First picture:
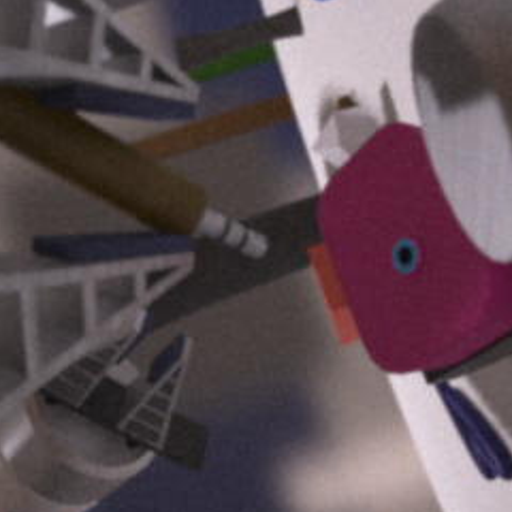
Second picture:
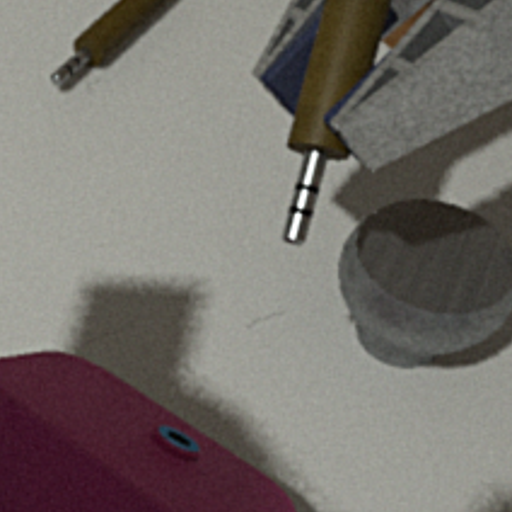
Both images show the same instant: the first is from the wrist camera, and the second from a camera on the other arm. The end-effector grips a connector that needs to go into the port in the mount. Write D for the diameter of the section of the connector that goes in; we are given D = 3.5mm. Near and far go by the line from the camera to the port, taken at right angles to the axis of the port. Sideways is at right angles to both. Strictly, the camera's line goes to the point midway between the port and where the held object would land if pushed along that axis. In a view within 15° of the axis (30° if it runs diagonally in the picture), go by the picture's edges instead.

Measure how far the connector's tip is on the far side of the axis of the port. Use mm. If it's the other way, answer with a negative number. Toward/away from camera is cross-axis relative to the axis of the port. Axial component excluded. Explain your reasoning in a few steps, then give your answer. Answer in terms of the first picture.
The first picture: tip at (262, 249), port at (404, 255)
The second picture: tip at (292, 243), port at (178, 438)
Let g be the gap along the axis, d the offset away from the first picture's camera, and s the offset downward in the first picture
s ≈ 0.0 mm
In the first picture it looks 22.8 mm out along the axis: 0.67 g + 0.74 d = 22.8
In the second picture it looks 33.3 mm out along the axis: 0.95 g - 0.22 d - 0.23 s = 33.3
Solving: g = 34.9 mm, d = -0.8 mm
So: -0.8
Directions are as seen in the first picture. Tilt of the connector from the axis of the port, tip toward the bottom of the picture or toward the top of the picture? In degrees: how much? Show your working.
Tip at (262, 249)
30 mm back along its center line: (98, 164)
If it were straight, that would be at (82, 234)
The difference has a component of 72.0 px toward the top of the picture
At about 7.44 px/mm, that's 72.0 / 7.44 = 9.7 mm
Its tail end leans asin(9.7 / 30) = 19° that way, so its tip points toward the bottom of the picture
So: 19 degrees down
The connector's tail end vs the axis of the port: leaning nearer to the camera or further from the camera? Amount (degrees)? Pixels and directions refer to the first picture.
1 degree further
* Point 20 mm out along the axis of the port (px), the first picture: (329, 253)
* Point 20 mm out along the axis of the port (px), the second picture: (239, 329)
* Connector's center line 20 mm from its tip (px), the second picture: (327, 112)
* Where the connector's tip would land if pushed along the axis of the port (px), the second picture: (182, 439)
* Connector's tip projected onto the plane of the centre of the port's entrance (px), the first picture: (408, 255)
